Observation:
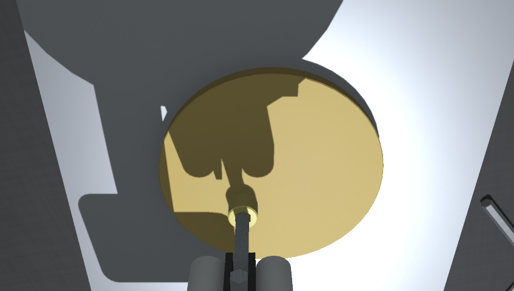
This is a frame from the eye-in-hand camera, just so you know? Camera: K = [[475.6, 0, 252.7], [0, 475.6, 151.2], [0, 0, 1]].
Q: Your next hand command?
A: It's lined up and straight, so push it straight in.
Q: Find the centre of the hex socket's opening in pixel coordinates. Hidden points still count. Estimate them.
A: (242, 218)
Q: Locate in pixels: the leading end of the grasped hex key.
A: (242, 218)
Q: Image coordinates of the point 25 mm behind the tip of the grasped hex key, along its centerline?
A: (240, 279)
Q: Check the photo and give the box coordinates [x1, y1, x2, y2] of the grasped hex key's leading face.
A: [236, 212, 249, 223]
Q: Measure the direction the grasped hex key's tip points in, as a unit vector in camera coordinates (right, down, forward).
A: [0.00, -0.52, 0.85]
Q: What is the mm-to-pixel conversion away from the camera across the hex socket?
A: 2.5
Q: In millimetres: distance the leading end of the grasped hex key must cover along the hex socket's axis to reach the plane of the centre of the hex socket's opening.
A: 0.2 mm
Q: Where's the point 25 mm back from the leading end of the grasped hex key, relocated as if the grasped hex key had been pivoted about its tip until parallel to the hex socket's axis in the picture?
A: (240, 279)
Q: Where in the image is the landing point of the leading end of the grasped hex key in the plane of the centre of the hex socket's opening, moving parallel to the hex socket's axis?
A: (242, 217)
